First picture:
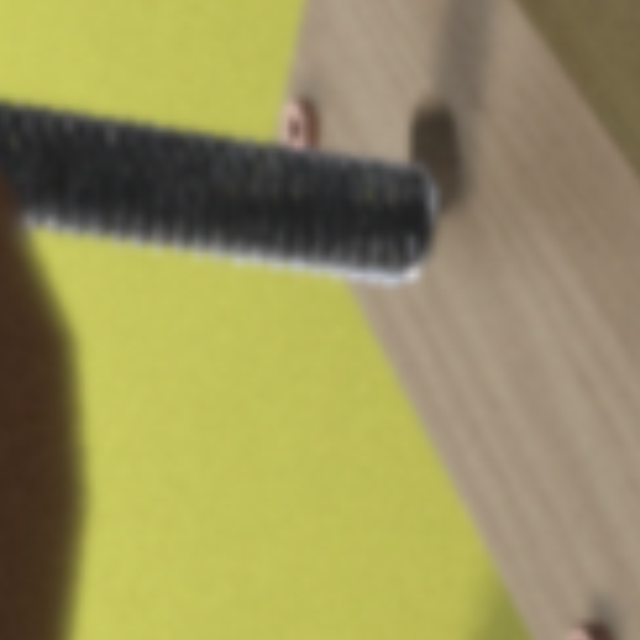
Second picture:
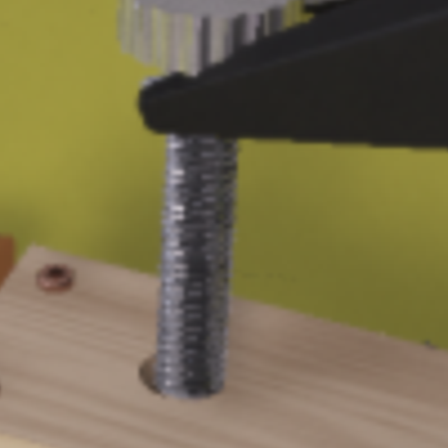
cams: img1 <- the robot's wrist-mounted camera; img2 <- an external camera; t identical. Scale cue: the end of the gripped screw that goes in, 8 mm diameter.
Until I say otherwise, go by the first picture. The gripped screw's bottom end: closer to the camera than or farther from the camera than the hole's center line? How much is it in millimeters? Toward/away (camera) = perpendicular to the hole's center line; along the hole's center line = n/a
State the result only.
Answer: 0.2 mm closer
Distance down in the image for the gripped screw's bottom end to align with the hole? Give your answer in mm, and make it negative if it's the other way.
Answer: -4.5
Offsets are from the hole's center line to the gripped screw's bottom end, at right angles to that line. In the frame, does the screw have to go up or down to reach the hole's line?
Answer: It has to go up in the frame.
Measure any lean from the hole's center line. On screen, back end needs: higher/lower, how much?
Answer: Lower, 11°
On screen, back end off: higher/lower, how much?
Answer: Higher, 11°
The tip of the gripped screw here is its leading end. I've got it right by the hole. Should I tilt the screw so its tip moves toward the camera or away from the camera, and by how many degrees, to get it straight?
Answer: Tip toward the camera, 4°
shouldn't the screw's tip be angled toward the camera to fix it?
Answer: yes
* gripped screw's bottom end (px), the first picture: (413, 224)
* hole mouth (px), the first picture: (433, 153)
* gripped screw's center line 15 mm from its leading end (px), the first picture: (206, 192)
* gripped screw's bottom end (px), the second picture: (189, 385)
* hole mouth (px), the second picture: (175, 373)
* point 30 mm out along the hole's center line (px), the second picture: (184, 157)
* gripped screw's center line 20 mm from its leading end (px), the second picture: (198, 222)
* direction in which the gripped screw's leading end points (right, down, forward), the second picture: [0.04, 0.84, 0.54]
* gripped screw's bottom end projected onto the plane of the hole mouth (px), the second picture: (189, 398)
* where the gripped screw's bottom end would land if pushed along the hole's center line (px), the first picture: (439, 222)
